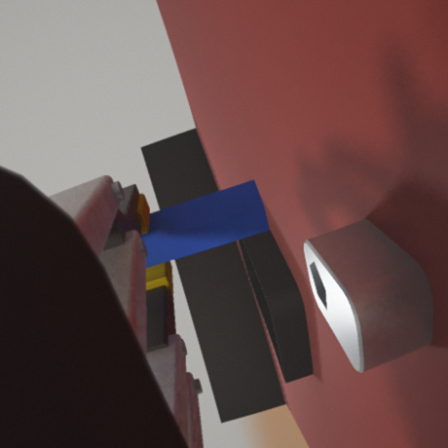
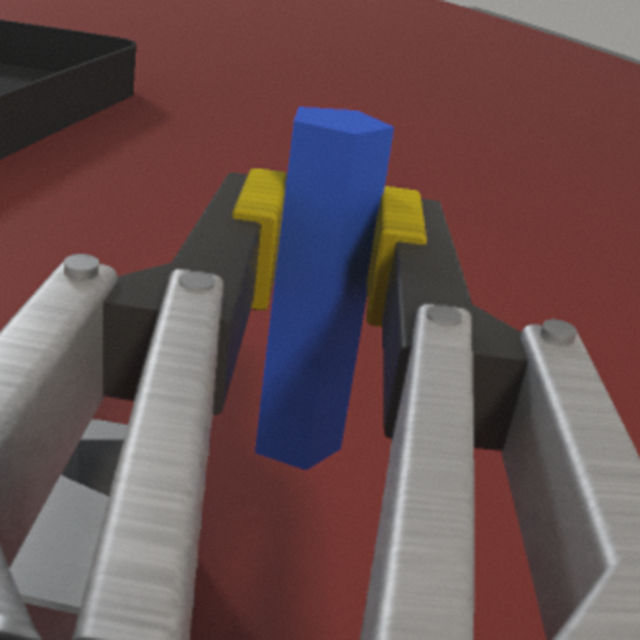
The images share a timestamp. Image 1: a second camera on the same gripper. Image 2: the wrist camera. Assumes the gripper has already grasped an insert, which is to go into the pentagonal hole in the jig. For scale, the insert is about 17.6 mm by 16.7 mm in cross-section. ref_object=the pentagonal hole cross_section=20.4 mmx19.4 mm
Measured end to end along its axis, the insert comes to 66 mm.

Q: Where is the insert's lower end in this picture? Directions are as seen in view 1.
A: (261, 204)

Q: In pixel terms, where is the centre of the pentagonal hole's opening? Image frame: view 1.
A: (318, 284)

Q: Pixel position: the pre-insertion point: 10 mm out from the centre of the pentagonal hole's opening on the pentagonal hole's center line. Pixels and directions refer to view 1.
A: (294, 293)

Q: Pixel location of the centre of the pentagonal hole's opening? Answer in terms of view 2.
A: (108, 464)

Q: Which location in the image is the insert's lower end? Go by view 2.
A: (295, 442)

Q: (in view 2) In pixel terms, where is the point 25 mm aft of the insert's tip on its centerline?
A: (310, 333)

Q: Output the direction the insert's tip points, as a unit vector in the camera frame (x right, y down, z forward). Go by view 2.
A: [-0.13, 0.93, 0.33]

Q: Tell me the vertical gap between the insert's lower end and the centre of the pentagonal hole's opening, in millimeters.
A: 14 mm

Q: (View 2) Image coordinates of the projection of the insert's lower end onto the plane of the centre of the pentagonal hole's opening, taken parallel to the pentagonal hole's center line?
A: (287, 494)

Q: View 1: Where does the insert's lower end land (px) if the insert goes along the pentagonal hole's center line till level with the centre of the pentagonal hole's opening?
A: (298, 191)

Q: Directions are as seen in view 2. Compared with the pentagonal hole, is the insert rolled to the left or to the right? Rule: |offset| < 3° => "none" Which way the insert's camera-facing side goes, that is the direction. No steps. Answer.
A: none

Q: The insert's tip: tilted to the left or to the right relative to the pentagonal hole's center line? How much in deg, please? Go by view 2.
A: 0°

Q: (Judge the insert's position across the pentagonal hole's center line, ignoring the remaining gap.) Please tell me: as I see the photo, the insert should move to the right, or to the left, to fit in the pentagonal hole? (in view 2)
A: To the left

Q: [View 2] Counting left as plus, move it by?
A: 38 mm

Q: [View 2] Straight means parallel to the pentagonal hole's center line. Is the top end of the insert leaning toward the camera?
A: No

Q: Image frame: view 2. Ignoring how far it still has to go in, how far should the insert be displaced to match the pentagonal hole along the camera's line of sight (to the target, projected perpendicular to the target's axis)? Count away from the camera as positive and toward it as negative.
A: +5 mm

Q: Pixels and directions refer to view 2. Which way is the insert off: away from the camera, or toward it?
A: toward
